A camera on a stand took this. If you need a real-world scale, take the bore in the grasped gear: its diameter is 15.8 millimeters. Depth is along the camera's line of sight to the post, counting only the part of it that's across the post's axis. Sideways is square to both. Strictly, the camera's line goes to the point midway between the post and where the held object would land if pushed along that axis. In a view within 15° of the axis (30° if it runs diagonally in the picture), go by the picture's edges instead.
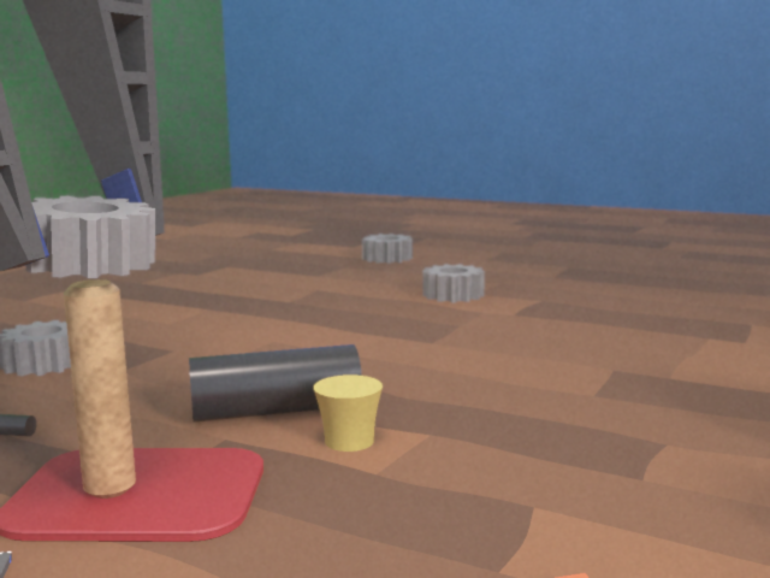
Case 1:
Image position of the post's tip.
(91, 283)
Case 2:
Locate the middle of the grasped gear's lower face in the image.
(86, 261)
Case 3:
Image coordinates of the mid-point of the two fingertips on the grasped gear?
(88, 250)
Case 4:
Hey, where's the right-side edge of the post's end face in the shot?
(110, 282)
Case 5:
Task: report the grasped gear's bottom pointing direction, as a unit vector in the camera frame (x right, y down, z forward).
[-0.08, 0.96, 0.26]
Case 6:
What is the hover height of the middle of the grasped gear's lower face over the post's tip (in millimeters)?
5.6 mm
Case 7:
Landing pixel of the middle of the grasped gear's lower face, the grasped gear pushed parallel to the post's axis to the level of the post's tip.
(88, 283)
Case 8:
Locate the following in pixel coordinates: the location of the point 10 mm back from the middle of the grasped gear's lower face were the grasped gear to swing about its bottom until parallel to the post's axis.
(82, 221)
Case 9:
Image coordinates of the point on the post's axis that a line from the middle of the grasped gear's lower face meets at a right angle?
(88, 261)
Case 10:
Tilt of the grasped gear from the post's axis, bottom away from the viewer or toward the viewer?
away
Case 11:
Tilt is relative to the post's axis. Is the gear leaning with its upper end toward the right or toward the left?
Its upper end is leaning toward the right.
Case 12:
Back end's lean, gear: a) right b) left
a
